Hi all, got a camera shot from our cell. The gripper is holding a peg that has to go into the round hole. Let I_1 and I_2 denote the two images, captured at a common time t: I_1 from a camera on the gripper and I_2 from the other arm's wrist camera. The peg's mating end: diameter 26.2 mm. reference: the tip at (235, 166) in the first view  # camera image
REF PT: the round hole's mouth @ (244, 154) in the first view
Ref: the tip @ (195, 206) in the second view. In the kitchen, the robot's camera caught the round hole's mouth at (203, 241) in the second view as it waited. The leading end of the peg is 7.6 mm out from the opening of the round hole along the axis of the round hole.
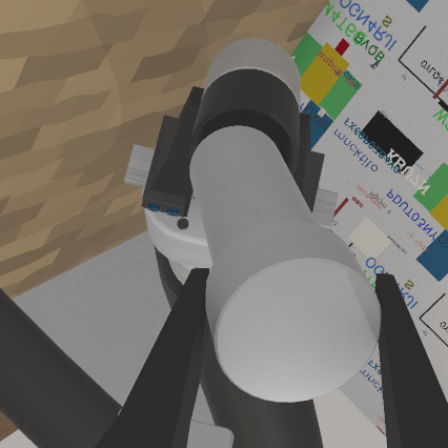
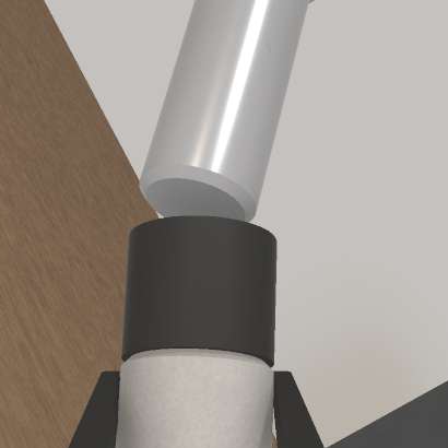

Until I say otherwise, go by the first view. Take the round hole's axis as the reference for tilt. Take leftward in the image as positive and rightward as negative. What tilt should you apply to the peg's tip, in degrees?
-12°
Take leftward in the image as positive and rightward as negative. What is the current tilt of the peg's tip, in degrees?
12°
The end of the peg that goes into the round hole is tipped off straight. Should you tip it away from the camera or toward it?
toward
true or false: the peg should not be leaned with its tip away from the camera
true
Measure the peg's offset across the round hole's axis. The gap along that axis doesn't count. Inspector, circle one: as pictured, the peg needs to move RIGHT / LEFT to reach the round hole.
Right
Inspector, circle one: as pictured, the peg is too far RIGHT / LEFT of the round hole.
Left
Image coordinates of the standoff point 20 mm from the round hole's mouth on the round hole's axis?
(239, 188)
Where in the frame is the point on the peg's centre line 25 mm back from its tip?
(249, 204)
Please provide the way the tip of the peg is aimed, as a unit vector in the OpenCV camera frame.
[-0.22, -0.45, 0.87]
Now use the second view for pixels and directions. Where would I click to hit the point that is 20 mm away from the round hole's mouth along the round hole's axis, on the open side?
(206, 154)
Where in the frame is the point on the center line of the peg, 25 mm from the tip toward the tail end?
(221, 111)
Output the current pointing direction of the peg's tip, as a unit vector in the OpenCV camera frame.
[-0.23, 0.91, -0.35]
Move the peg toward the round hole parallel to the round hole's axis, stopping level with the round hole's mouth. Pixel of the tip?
(193, 239)
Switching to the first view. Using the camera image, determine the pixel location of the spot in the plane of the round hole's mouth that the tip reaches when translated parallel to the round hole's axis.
(237, 154)
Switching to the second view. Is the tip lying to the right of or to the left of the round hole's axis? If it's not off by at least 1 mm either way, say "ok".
left
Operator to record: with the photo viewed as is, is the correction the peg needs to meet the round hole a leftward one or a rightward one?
Rightward
